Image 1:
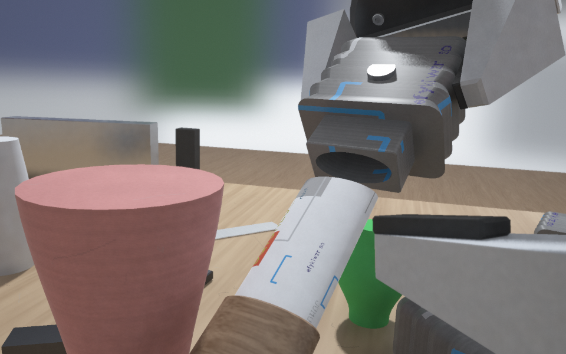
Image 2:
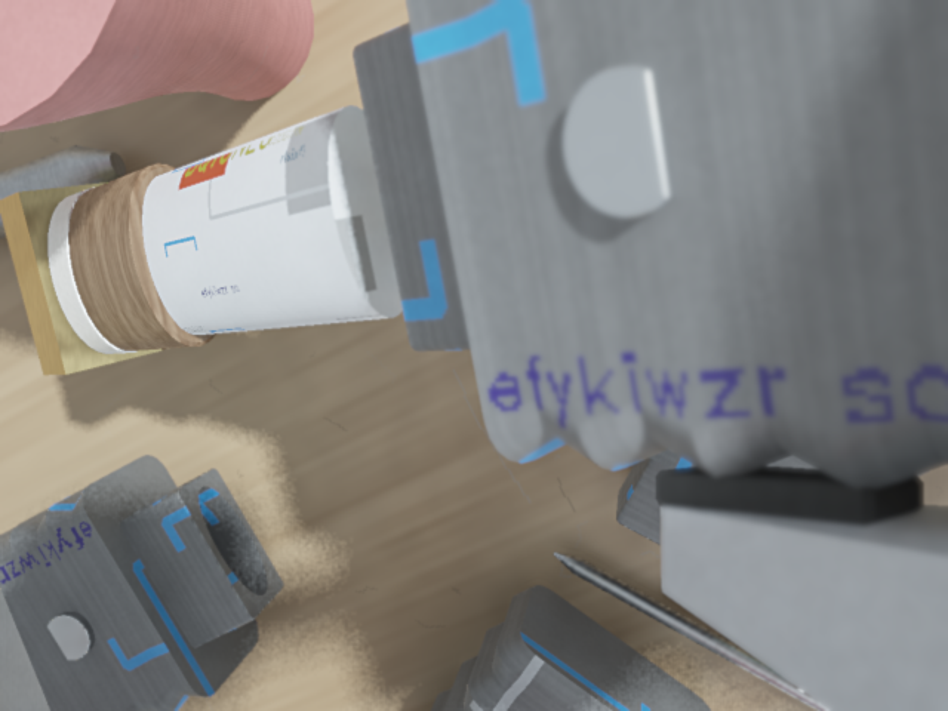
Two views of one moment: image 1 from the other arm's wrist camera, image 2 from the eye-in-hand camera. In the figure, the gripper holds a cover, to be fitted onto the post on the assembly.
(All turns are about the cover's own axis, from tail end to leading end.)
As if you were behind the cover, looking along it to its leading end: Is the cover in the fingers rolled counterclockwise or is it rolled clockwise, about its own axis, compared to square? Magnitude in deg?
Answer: Counterclockwise, 15.2°
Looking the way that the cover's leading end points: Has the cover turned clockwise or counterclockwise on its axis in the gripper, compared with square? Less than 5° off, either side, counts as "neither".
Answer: Counterclockwise
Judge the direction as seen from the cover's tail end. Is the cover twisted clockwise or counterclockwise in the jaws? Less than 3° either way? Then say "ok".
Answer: Counterclockwise
